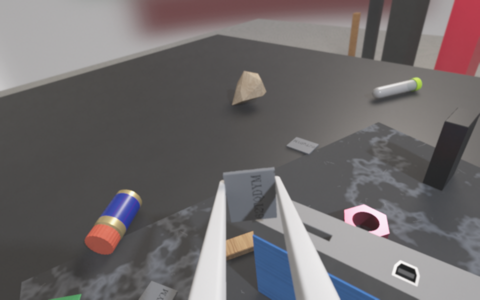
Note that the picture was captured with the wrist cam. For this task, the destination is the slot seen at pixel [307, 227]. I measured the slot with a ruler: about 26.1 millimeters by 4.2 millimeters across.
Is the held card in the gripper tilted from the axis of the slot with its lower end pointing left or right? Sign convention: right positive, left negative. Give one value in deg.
1
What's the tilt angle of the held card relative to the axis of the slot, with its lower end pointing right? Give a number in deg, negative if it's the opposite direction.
1
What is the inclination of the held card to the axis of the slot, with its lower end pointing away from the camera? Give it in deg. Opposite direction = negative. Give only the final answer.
-1
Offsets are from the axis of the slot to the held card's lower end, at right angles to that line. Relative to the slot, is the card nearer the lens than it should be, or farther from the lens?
Nearer
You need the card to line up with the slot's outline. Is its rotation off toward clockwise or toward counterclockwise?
It's off toward counterclockwise.
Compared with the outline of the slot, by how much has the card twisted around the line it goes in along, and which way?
Anticlockwise, 38°.
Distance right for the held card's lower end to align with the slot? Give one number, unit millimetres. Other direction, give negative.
28.0
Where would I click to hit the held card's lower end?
(254,218)
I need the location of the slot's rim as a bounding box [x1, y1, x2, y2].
[283, 215, 332, 241]
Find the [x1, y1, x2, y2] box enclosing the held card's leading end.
[231, 215, 277, 222]
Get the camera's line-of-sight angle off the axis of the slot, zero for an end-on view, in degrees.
40
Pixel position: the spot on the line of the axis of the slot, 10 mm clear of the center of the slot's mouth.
(307,215)
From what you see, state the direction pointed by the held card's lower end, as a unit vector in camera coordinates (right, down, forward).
[0.10, 0.83, 0.55]
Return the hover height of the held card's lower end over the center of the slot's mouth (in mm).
9.9
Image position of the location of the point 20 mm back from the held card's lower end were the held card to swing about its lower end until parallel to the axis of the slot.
(251,190)
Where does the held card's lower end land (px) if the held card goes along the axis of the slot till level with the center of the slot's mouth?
(255,231)
